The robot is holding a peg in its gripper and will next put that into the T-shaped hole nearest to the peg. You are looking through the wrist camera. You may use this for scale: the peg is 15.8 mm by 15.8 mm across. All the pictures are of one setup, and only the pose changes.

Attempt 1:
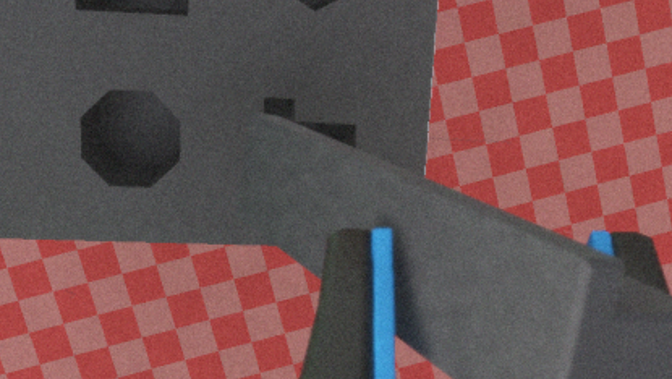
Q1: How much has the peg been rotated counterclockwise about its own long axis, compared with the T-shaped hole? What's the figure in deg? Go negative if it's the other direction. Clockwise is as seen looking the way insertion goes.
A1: -7
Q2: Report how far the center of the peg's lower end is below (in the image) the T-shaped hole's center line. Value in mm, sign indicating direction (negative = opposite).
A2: -1.8
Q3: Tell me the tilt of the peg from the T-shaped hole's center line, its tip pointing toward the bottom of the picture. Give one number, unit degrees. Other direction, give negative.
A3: -1
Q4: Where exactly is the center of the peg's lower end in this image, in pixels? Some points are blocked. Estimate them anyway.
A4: (290,168)
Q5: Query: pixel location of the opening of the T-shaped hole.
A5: (308,146)
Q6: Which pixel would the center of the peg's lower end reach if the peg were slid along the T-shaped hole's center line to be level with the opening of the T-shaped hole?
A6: (283,136)
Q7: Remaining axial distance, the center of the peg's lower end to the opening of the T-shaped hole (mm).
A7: Unclear when looking along the axis: roughly 21 to 40 mm. A side view would settle it.

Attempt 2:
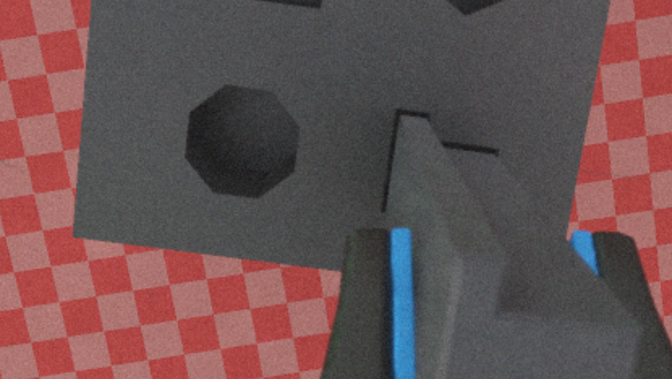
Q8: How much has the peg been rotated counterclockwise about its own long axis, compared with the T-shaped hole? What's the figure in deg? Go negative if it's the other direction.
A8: 0
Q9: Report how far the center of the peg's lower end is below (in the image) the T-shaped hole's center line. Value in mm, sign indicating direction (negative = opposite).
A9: -0.2
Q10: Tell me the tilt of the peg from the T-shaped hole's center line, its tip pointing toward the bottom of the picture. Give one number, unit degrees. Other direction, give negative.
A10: 0
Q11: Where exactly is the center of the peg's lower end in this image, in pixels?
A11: (441,169)
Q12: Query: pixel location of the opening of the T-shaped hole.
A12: (441,169)
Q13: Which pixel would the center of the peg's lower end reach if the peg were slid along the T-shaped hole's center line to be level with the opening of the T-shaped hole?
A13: (440,167)
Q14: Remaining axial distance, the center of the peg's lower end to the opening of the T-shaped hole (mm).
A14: Unclear when looking along the axis: roughly 0 to 11 mm. A side view would settle it.

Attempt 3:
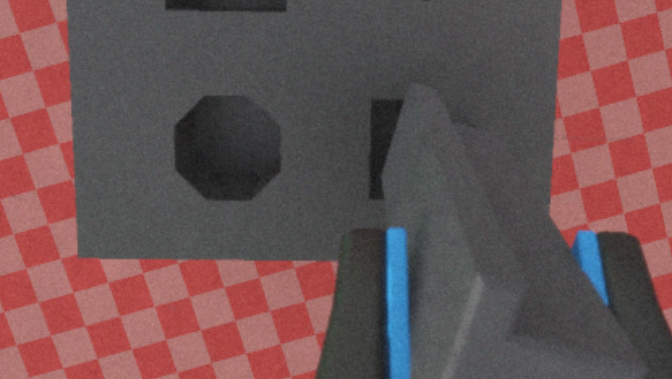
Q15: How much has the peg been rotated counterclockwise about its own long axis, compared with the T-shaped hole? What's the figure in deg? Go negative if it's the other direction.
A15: -15
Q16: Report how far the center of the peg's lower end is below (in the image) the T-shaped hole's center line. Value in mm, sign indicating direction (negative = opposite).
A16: -2.9
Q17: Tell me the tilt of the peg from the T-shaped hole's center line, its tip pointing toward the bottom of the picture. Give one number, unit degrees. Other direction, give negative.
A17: -5
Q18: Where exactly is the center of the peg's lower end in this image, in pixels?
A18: (442,141)
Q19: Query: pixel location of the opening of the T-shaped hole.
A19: (421,151)
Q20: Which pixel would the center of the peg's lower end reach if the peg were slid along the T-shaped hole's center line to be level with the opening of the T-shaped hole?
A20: (438,134)
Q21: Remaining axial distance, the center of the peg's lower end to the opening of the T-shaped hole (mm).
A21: Unclear when looking along the axis: roughly 0 to 17 mm. A side view would settle it.

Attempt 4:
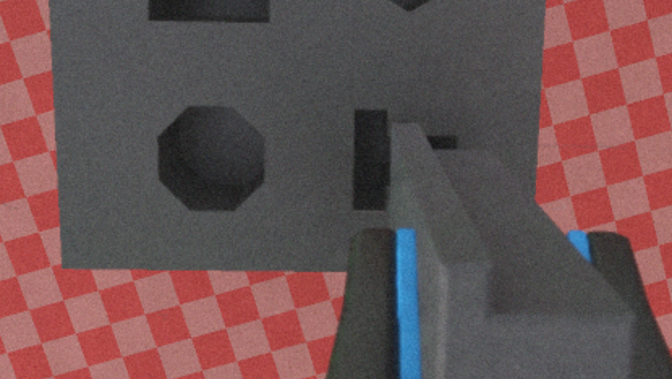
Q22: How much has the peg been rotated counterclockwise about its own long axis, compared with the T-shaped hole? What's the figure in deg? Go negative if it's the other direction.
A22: 0
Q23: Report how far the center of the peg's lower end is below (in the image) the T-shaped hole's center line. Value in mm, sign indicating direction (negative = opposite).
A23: 0.3
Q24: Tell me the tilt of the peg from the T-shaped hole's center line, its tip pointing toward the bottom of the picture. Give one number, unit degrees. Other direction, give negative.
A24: 0
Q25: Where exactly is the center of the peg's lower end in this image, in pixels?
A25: (439,171)
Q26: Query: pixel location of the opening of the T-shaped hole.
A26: (405,161)
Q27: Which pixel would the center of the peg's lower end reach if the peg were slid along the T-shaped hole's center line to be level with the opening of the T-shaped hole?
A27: (435,163)
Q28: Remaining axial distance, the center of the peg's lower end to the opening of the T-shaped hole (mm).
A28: Unclear when looking along the axis: roughly 0 to 17 mm. A side view would settle it.

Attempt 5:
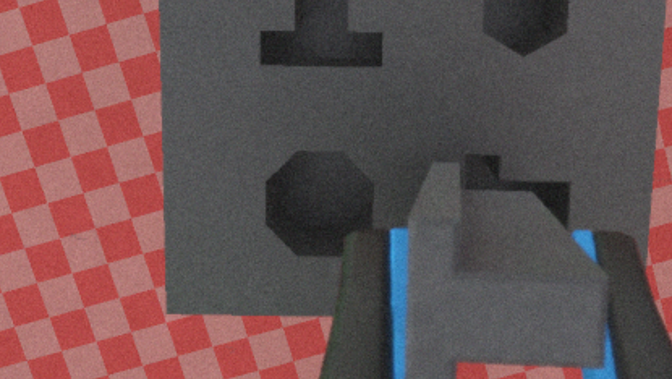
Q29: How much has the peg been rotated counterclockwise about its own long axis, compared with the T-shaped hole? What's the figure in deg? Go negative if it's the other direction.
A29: 0
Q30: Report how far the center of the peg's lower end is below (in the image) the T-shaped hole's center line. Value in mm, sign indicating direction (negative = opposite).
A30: 0.0
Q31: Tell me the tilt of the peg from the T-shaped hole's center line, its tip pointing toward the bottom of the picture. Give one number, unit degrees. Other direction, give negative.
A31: 6
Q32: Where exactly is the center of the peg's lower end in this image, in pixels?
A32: (481,212)
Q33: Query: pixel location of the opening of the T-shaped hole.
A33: (516,207)
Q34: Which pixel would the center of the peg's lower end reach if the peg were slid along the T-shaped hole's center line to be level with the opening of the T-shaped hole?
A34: (478,207)
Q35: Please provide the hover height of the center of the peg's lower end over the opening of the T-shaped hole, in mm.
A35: 4.1

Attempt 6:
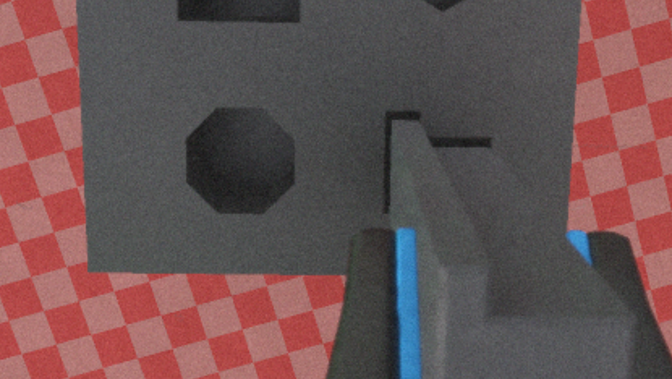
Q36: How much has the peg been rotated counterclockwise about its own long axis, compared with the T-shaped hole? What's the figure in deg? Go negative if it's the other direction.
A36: 0
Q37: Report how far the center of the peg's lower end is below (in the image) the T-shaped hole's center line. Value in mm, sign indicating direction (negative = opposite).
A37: 0.0
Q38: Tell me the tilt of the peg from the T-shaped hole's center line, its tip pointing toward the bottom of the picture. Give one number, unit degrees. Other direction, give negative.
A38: 0
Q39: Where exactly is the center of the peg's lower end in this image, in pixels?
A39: (440,169)
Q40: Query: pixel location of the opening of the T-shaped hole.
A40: (437,164)
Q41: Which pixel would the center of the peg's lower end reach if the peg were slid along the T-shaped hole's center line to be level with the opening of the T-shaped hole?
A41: (437,164)
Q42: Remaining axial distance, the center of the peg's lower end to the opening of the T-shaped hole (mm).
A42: Unclear when looking along the axis: roughly 0 to 14 mm. A side view would settle it.

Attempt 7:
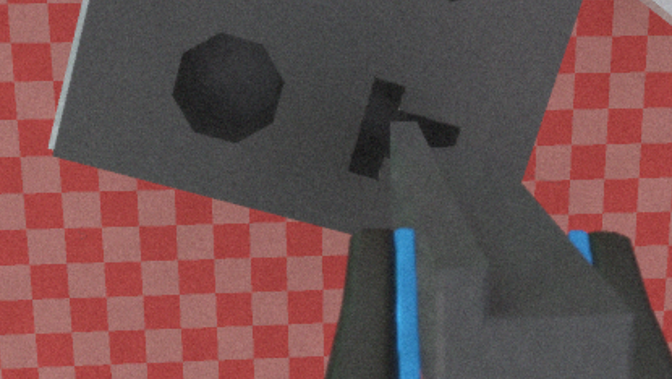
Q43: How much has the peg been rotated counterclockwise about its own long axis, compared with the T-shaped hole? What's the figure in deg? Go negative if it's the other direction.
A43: 18
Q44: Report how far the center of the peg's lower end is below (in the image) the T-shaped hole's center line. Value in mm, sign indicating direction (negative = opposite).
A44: 2.0
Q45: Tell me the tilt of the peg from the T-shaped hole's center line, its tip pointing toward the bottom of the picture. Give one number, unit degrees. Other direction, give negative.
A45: 1
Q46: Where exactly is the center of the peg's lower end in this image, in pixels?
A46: (440,169)
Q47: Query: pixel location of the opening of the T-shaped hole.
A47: (407,138)
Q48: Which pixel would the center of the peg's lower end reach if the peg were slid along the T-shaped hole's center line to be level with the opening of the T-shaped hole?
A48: (424,150)
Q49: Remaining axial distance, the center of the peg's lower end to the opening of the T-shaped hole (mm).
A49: Unclear when looking along the axis: roughly 8 to 26 mm. A side view would settle it.

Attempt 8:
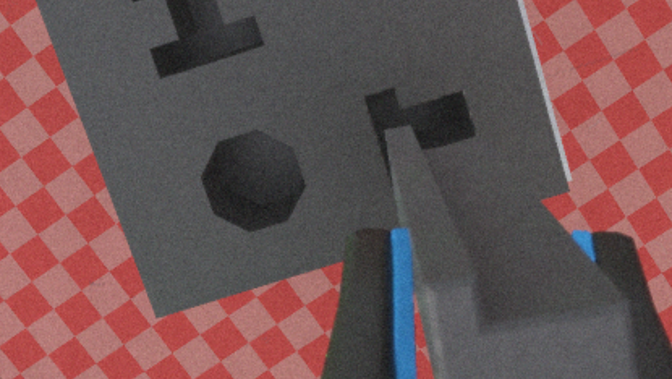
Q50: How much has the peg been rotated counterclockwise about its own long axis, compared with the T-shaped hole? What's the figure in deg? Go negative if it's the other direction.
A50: -8
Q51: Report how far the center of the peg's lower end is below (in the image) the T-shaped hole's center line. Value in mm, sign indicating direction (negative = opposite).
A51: 3.5
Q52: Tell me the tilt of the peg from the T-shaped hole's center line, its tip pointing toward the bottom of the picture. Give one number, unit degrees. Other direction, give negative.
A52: 0
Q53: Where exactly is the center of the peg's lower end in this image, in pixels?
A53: (440,169)
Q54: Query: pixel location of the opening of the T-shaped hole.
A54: (423,128)
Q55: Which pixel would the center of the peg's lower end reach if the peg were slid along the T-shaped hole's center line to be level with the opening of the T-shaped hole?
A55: (429,147)
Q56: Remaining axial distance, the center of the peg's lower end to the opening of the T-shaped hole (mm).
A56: Unclear when looking along the axis: roughly 12 to 31 mm. A side view would settle it.
